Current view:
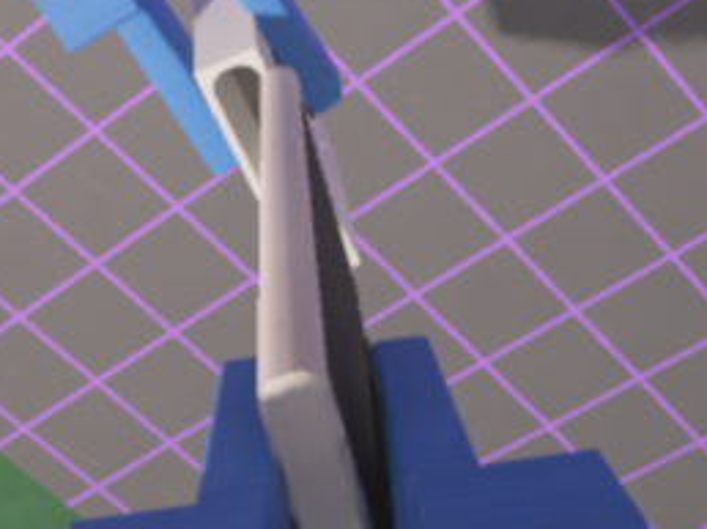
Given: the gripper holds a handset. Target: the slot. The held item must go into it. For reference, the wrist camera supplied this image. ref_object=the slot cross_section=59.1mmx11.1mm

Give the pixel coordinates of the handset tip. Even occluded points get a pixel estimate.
x=310, y=183
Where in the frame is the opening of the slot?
x=281, y=173
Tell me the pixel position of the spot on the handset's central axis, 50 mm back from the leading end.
x=323, y=313
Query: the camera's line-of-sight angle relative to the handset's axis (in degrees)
25°
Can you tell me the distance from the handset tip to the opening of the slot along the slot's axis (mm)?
5.1 mm
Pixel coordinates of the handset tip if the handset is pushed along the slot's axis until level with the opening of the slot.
x=307, y=170
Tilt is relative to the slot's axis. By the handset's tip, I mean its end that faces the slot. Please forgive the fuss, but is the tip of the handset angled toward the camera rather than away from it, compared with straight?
No
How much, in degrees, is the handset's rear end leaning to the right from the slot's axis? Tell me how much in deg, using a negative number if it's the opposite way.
-2
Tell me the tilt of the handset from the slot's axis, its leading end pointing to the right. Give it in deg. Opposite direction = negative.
2
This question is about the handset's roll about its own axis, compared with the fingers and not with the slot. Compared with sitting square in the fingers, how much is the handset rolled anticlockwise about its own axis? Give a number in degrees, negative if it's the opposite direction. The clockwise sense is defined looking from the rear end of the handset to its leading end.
10
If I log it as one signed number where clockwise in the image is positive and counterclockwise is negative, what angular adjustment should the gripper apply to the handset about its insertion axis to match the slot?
-8°
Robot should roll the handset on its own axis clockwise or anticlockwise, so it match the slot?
anticlockwise
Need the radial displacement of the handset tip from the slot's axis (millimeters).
5.8 mm
